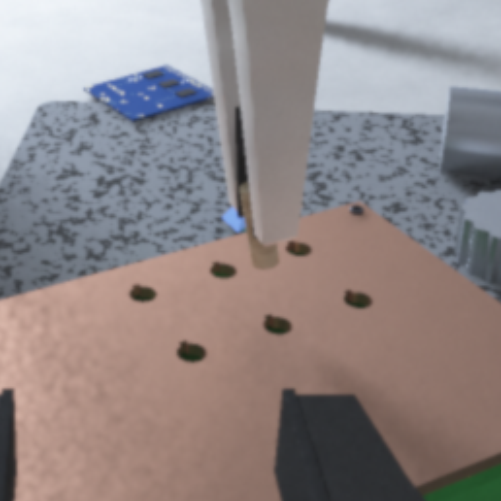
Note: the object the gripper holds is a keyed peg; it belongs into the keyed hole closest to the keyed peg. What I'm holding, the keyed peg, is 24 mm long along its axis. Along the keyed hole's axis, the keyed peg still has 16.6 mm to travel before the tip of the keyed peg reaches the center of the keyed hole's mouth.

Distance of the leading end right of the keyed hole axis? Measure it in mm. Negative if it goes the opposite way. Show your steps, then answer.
Leading end at (265, 262), keyed hole at (277, 325)
Gap along the axis ≈ 16.6 mm
Pushed straight in, it lands at (263, 309)
Its miss has a component of 15.4 px left
Scale that way ≈ 3.48 px/mm
Offset = 15.4 / 3.48 = 4.4 mm
So: -4.4
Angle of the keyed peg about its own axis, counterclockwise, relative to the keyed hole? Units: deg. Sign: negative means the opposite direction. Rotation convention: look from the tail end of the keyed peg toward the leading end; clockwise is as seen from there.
-8
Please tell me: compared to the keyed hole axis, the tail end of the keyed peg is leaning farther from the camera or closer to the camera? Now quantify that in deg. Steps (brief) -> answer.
Leading end at (265, 262)
10 mm back along its center line: (260, 231)
If it were straight, that would be at (267, 232)
The difference has a component of 1.1 px farther from the camera
At about 1.86 px/mm, that's 1.1 / 1.86 = 0.6 mm
Its tail end leans asin(0.6 / 10) = 3° that way, so its leading end points closer to the camera
So: farther, 3 deg
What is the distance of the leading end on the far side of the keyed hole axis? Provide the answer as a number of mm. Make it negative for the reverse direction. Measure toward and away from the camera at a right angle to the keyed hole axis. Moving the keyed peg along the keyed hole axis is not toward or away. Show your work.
Leading end at (265, 262), keyed hole at (277, 325)
Gap along the axis ≈ 16.6 mm
Pushed straight in, it lands at (263, 309)
Its miss has a component of 15.1 px farther from the camera
Scale that way ≈ 2.07 px/mm
Offset = 15.1 / 2.07 = 7.3 mm
So: 7.3
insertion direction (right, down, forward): [0.04, 0.90, 0.44]
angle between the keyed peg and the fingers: 9 deg
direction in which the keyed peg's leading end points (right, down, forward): [0.20, 0.92, 0.34]
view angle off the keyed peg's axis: 60 deg
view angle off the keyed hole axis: 53 deg
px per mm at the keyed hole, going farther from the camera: 2.1
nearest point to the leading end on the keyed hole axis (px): (280, 278)
